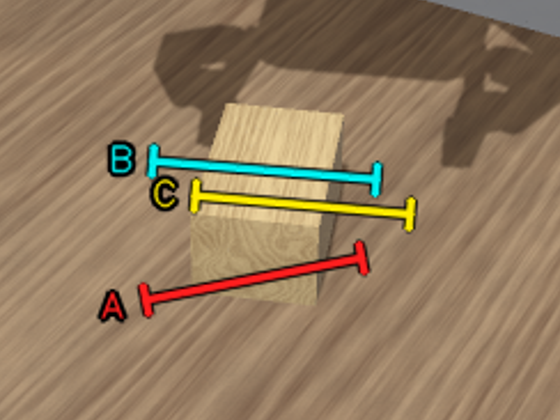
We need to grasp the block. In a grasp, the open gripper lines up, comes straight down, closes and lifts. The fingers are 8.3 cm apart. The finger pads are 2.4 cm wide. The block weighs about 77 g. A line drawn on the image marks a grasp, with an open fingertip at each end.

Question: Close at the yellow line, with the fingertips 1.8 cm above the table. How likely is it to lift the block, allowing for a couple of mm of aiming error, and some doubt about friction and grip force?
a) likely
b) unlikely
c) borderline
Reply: a
